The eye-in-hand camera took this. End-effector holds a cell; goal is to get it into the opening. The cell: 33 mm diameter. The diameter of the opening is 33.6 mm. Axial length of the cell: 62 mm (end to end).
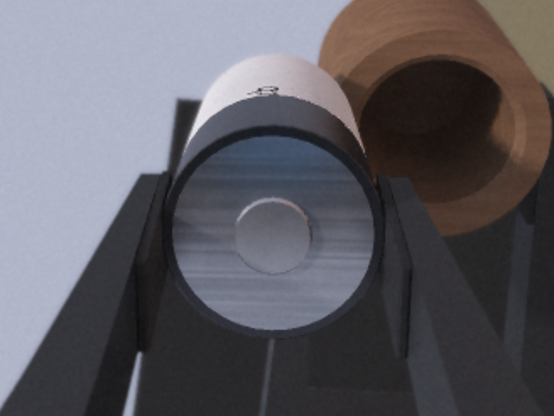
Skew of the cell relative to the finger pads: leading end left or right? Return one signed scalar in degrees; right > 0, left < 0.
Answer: 0
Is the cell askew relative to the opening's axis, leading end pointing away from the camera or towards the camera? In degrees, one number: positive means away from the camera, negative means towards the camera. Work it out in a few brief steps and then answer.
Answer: If it were straight, the cell would be seen about 24° from end-on
It's seen about 14° from end-on
Its back end leans 24 - 14 = 10° towards the camera, so its leading end points away from the camera
Answer: +10
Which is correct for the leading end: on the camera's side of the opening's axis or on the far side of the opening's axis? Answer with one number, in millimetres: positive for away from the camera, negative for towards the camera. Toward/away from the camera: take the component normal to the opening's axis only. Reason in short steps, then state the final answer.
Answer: Leading end at x=275, y=131, opening at x=437, y=137
Gap along the axis ≈ 3.1 mm
Pushed straight in, it lands at x=275, y=125
Its miss has a component of 40.6 px towards the camera
Scale that way ≈ 4.32 px/mm
Offset = 40.6 / 4.32 = 9.4 mm
Answer: -9.4
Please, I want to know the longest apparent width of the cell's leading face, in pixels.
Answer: 157 px
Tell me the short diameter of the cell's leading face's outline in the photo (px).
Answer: 151 px
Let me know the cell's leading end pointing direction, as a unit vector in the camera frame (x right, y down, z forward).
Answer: [0.04, -0.14, 0.99]
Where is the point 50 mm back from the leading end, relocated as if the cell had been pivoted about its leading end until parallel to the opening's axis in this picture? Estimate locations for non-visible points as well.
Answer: x=274, y=257
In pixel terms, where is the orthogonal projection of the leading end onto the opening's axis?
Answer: x=440, y=143
